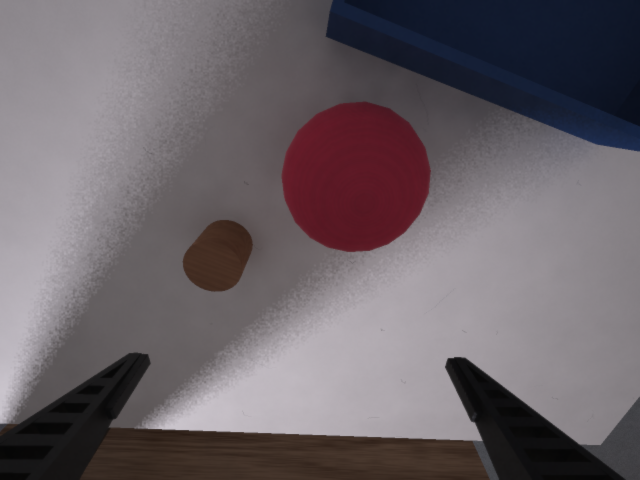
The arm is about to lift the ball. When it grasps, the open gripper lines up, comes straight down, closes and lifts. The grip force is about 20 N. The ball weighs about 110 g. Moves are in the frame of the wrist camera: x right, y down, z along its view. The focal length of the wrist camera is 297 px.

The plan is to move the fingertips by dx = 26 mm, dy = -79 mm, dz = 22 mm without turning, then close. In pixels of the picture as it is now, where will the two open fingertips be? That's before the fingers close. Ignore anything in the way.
(244, 145) and (485, 153)

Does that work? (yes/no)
no
